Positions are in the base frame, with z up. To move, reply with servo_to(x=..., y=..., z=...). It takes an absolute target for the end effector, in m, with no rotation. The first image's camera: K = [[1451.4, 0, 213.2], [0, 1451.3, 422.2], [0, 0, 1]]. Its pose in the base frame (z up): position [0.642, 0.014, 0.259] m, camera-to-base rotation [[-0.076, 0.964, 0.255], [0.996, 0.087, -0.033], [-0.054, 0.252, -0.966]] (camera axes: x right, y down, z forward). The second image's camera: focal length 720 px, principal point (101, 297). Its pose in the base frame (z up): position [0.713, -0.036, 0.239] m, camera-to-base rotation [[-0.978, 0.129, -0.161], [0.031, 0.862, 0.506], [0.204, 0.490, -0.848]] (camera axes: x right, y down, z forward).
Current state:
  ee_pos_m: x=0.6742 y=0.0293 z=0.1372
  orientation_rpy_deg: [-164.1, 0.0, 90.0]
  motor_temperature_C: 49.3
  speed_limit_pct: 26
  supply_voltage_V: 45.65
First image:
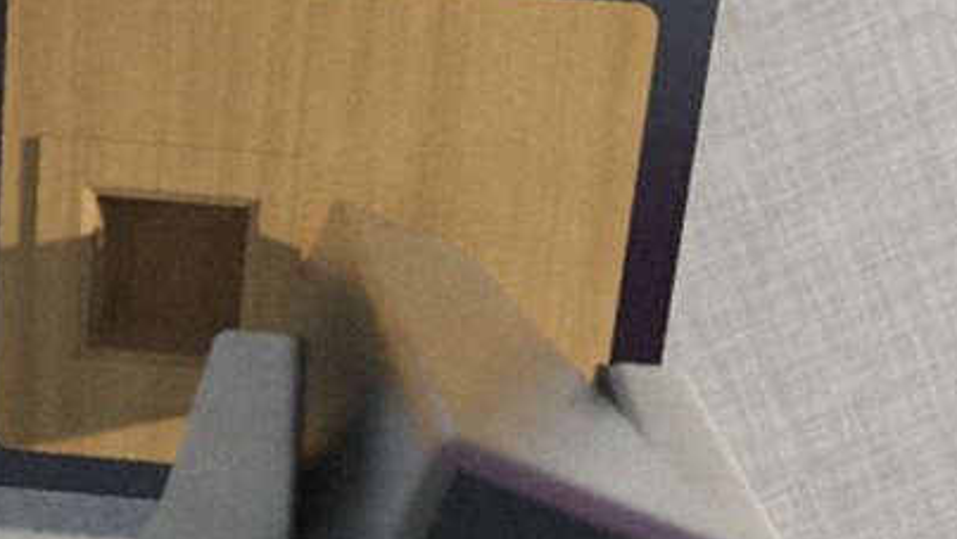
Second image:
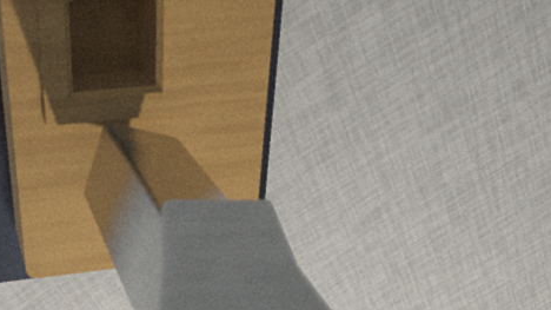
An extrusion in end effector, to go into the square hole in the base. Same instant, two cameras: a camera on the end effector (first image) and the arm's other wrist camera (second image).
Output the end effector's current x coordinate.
0.6742 m
